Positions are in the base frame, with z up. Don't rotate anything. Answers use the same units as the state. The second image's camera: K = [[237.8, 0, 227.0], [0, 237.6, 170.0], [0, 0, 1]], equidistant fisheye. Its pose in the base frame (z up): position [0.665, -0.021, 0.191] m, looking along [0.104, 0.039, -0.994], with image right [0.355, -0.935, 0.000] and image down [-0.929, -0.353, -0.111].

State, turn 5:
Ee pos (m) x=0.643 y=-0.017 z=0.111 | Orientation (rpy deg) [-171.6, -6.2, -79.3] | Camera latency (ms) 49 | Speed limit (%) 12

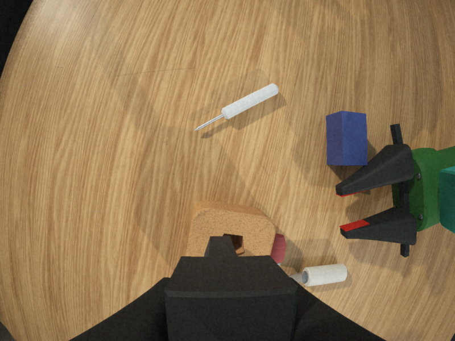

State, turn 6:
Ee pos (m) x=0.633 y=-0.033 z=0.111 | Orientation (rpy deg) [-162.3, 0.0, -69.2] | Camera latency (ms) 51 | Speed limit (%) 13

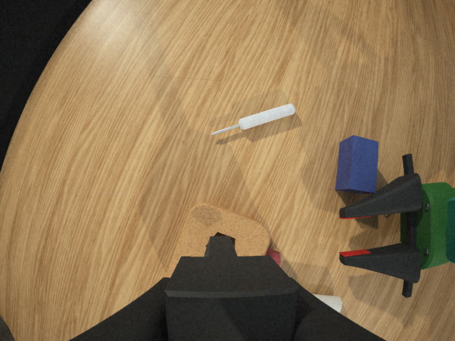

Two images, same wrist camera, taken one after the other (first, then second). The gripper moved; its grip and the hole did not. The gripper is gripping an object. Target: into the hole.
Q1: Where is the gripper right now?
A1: x=0.633 y=-0.033 z=0.111
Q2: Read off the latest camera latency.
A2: 51 ms
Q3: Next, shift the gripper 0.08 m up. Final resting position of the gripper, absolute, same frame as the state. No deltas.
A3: x=0.633 y=-0.033 z=0.191
